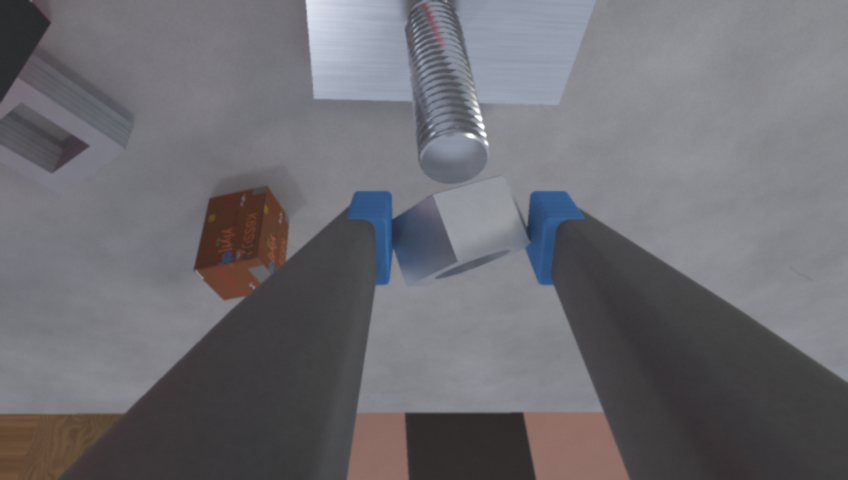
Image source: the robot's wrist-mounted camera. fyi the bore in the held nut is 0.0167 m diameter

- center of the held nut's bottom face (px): (450, 204)
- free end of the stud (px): (454, 160)
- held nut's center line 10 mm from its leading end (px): (466, 248)
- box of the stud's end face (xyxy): [421, 135, 487, 183]
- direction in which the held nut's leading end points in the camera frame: [-0.34, -0.93, 0.17]
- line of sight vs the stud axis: 45 degrees
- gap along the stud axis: 1.0 cm
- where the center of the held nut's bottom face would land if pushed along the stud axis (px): (445, 171)
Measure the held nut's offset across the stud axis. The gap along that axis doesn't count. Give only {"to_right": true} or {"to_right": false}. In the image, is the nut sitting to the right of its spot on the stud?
{"to_right": false}
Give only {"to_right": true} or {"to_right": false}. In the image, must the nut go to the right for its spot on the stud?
{"to_right": true}
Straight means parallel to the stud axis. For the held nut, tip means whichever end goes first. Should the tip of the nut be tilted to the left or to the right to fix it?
The tip should be tilted to the right.
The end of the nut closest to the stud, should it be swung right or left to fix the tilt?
It should be swung right.
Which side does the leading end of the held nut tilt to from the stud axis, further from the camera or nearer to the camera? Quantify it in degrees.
nearer, 28 degrees
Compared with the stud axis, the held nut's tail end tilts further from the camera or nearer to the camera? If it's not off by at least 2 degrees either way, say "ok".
further
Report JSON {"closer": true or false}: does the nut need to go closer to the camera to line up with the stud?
{"closer": true}
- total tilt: 30 degrees
